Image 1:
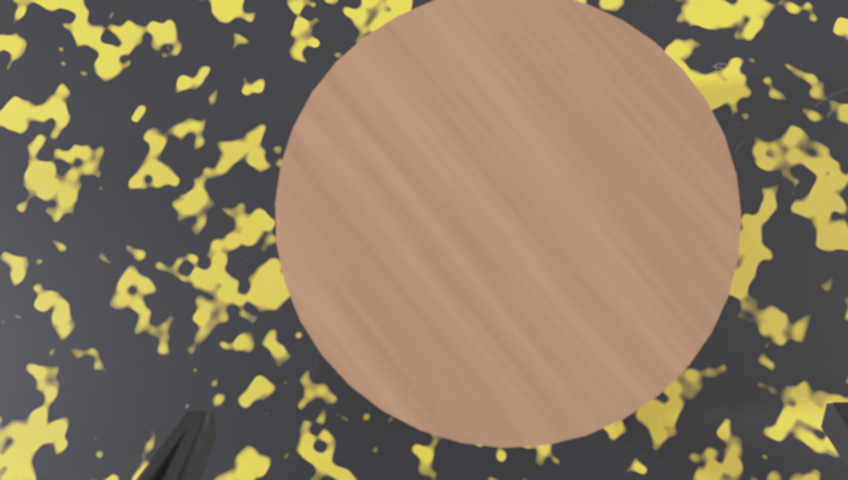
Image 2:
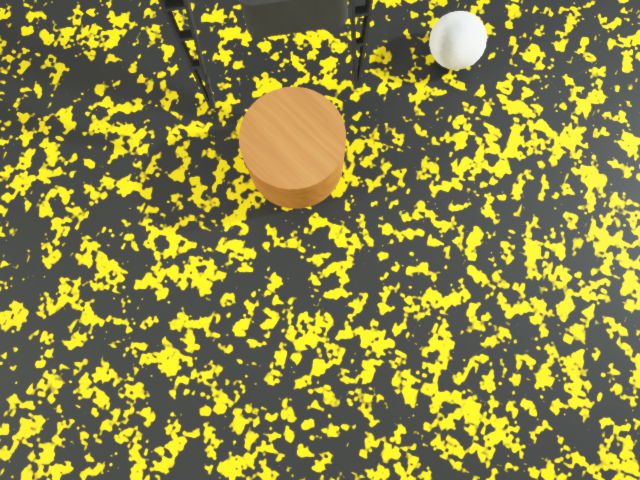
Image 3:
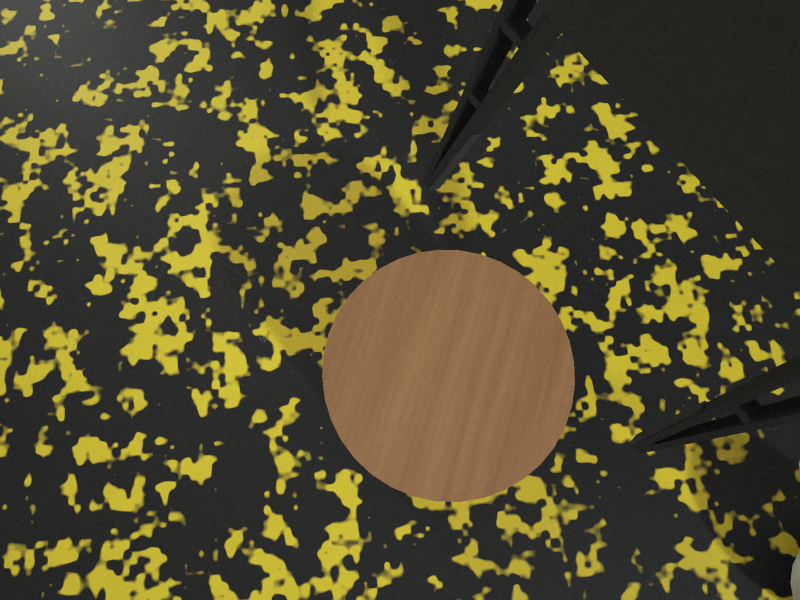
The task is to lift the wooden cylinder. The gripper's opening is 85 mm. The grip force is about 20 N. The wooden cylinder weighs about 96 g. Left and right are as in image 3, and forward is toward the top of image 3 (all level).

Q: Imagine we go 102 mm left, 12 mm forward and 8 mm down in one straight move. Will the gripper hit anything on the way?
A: Yes.
